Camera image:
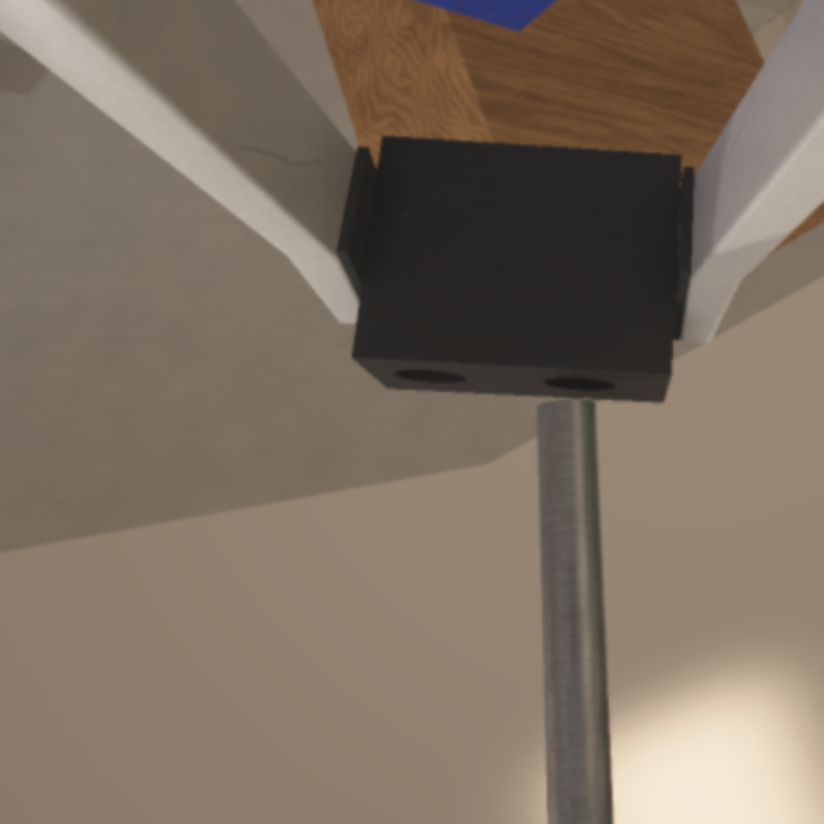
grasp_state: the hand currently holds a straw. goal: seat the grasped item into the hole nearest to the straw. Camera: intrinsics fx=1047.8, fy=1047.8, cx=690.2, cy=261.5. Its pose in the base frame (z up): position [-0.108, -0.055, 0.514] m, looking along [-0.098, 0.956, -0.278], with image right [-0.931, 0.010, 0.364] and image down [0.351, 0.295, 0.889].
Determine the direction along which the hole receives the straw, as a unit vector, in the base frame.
[-0.40, 0.00, -0.92]
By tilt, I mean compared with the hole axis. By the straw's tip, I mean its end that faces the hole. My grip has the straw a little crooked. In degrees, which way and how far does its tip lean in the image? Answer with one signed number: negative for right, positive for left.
6°
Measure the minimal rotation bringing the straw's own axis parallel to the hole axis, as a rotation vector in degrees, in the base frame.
[-1, 6, 0]
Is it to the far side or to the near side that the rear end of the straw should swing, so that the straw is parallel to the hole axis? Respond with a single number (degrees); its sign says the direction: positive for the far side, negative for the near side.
1
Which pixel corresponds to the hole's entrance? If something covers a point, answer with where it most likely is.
[580, 384]
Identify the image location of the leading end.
[566, 404]
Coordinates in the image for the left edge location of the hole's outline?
[544, 382]
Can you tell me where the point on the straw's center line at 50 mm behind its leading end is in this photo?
[580, 798]
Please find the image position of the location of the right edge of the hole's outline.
[615, 386]
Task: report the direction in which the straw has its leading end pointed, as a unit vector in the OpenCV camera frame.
[-0.07, -0.95, 0.30]
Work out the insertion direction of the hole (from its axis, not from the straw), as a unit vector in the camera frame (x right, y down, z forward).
[0.04, -0.95, 0.29]
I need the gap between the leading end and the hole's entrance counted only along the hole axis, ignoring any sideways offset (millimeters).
3.4 mm
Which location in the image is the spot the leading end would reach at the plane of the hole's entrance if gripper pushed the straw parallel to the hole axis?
[567, 380]
